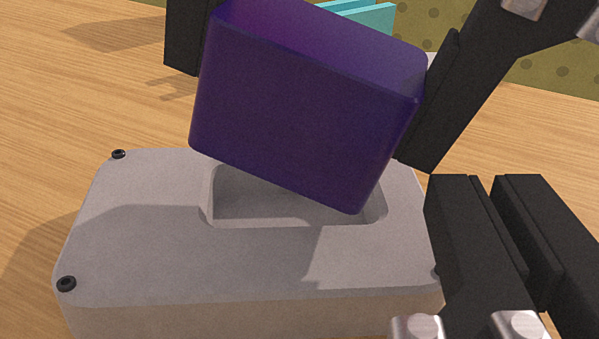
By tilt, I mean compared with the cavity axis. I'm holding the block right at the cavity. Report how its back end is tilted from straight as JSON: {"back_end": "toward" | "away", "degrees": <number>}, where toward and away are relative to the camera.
{"back_end": "toward", "degrees": 5}
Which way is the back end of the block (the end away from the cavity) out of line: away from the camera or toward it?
Toward it
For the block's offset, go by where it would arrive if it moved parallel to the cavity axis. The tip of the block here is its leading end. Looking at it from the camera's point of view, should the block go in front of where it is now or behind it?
behind
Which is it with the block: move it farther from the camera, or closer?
Move it farther from the camera, 6.3 mm.
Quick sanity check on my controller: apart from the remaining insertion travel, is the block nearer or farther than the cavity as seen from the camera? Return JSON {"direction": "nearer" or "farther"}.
{"direction": "nearer"}
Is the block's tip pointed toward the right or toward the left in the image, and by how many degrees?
Toward the left, 14°
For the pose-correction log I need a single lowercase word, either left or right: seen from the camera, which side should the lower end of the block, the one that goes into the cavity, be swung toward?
right
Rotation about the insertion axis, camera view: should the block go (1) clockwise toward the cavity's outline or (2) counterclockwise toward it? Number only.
2
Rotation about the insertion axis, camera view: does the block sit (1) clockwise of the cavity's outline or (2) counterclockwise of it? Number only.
1
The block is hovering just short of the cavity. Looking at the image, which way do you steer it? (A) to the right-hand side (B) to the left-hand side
A
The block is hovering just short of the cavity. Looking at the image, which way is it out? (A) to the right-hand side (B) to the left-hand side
B
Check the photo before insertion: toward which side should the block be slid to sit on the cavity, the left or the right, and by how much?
The right, 2.1 mm
